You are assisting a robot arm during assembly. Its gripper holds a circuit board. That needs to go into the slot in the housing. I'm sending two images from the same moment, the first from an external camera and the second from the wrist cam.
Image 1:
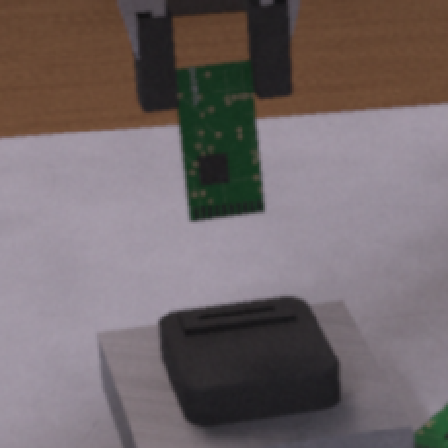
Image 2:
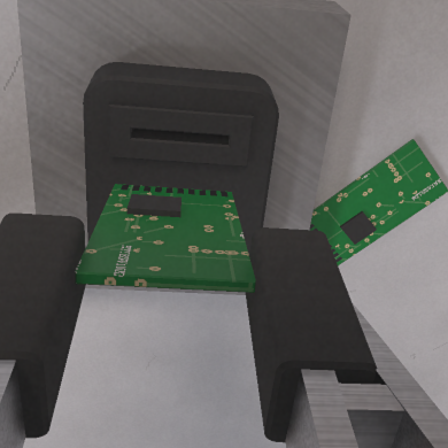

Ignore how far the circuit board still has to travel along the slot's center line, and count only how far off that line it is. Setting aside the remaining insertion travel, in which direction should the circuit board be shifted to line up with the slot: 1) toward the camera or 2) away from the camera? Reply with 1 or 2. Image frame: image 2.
2
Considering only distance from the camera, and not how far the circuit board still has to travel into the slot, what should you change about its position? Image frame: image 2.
Move it farther from the camera
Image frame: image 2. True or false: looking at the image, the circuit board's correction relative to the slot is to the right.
True
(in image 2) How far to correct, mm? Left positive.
-1 mm
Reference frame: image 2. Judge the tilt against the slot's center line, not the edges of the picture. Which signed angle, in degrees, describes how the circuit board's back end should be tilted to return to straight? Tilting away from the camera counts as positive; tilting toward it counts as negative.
+11°
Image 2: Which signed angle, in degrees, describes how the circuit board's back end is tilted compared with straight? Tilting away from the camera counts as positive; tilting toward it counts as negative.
-11°
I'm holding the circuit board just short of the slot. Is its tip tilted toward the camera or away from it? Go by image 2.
Away from the camera.
